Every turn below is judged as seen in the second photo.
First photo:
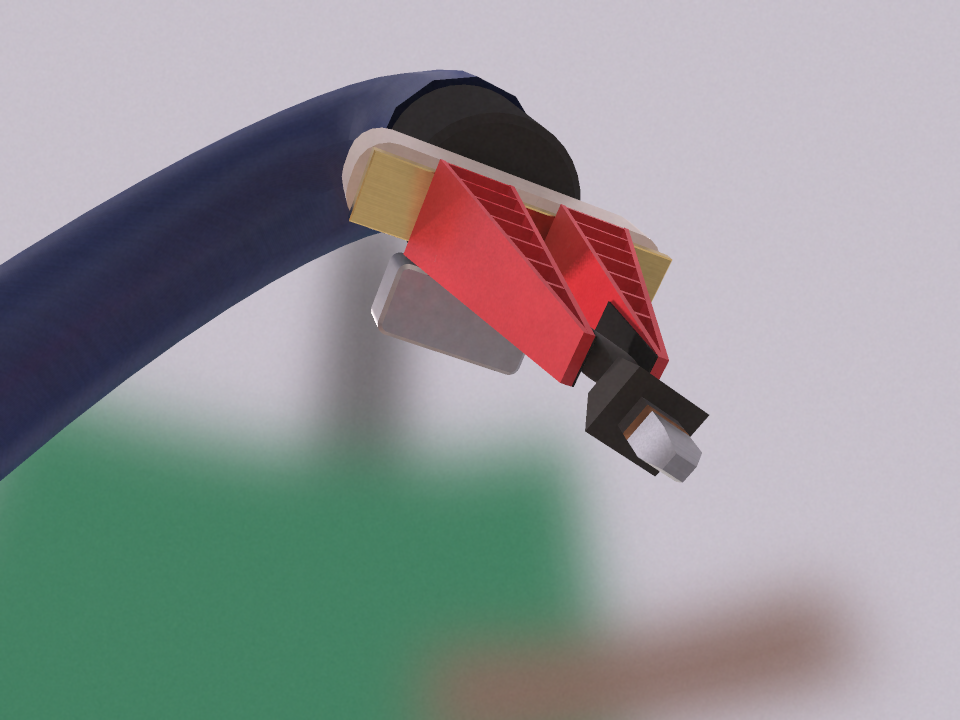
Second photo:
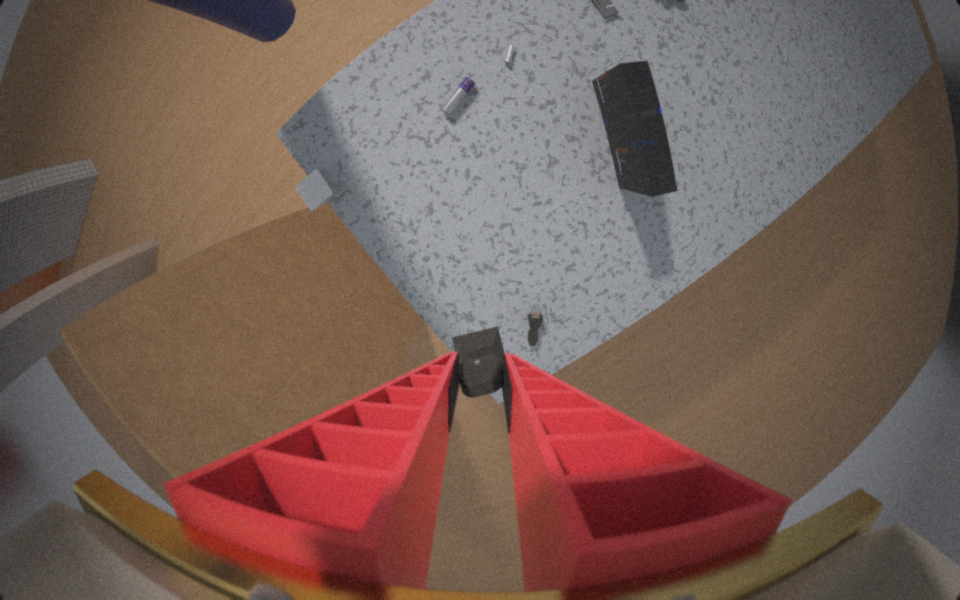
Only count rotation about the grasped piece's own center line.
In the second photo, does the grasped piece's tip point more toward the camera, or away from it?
away
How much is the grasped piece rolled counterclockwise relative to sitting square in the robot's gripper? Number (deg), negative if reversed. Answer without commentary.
15.3
